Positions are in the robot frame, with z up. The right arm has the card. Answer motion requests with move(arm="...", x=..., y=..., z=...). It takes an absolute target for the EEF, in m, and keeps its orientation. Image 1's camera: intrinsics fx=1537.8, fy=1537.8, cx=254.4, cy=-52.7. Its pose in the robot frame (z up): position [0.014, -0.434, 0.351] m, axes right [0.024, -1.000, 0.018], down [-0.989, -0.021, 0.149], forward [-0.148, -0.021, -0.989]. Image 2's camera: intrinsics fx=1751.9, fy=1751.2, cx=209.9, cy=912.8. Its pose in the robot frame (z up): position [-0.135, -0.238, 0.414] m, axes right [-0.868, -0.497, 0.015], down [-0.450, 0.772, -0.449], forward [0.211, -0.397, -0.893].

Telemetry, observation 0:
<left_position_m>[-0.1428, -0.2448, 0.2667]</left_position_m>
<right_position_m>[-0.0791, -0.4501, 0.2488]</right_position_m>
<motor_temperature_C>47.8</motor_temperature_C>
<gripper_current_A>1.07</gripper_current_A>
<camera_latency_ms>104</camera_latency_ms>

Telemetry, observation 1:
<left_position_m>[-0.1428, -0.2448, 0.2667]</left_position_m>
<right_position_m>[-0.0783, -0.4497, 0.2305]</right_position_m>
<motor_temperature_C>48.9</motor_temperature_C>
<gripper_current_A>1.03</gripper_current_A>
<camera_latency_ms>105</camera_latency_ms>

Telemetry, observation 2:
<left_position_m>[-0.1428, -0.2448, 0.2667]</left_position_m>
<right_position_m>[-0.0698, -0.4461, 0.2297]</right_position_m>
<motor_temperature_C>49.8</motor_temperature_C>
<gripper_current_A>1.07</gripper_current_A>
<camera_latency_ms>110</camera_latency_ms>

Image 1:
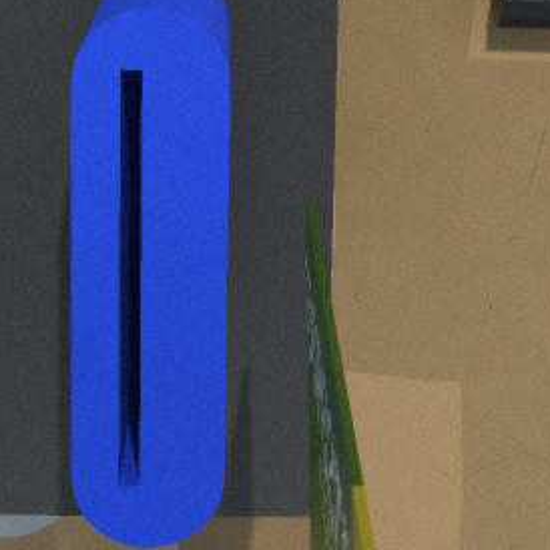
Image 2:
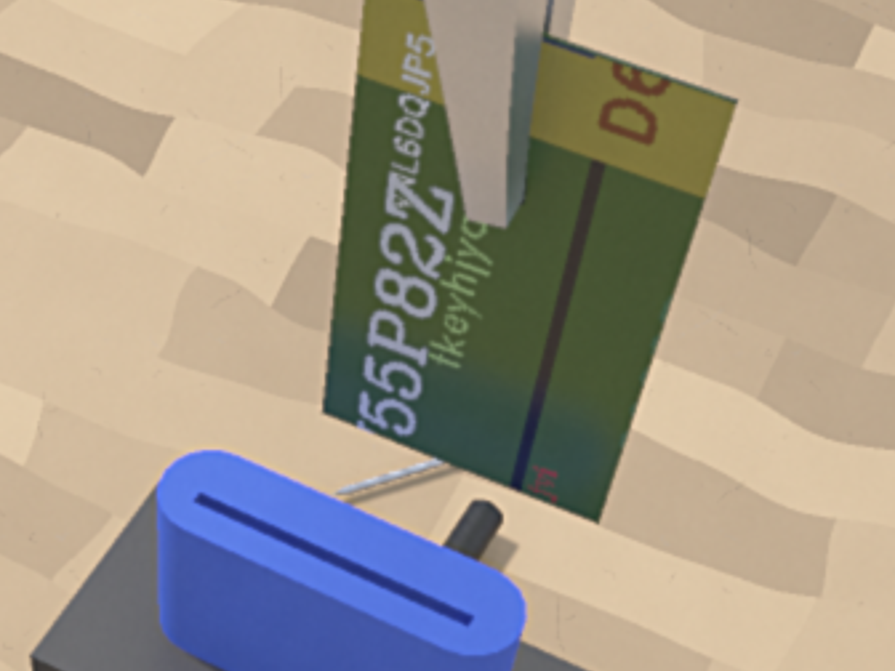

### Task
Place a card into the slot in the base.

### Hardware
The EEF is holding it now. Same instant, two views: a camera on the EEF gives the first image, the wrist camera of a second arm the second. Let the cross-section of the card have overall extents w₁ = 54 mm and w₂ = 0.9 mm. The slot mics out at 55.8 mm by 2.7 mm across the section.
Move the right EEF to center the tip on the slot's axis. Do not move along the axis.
move(arm="right", x=-0.0571, y=-0.4229, z=0.2297)

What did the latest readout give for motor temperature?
49.8 C

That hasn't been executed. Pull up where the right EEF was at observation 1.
[-0.0783, -0.4497, 0.2305]
